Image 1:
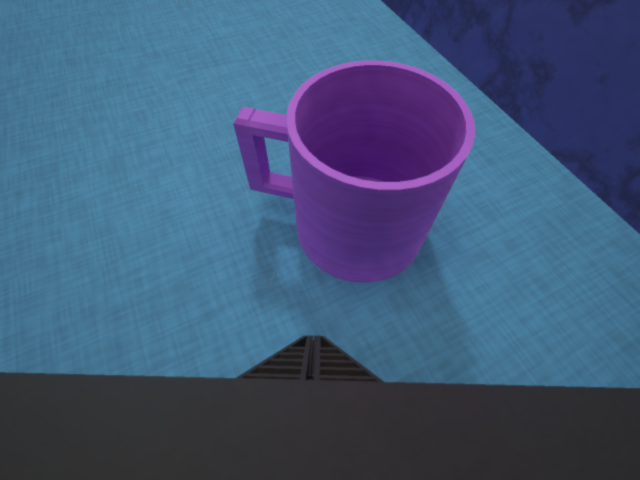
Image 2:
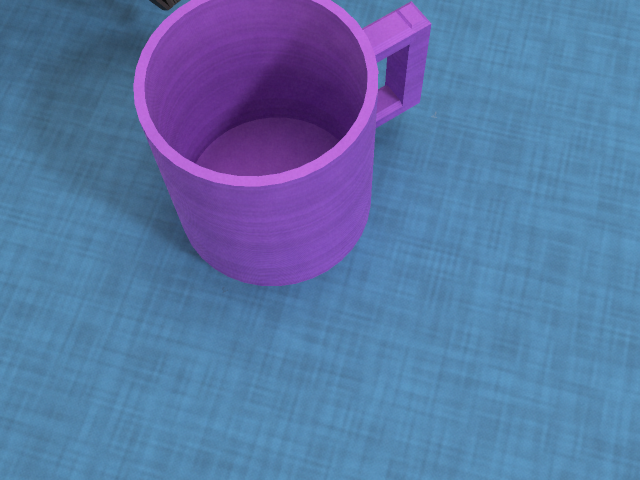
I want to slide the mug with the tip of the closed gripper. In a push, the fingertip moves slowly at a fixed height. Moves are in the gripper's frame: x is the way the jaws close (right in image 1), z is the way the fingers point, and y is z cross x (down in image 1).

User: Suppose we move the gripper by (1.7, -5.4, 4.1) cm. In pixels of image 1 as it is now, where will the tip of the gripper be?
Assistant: (349, 213)

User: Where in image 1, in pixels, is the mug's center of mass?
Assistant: (355, 186)

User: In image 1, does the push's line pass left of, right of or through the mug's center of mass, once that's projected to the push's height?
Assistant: Through it

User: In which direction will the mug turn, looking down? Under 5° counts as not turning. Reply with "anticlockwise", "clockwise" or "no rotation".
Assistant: no rotation
